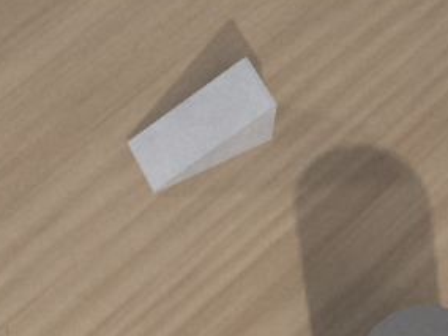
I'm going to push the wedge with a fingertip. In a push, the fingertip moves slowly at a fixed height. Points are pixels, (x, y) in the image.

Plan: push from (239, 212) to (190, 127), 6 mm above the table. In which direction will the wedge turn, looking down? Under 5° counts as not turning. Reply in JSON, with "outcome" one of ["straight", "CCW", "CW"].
{"outcome": "CW"}

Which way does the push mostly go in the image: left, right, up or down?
up
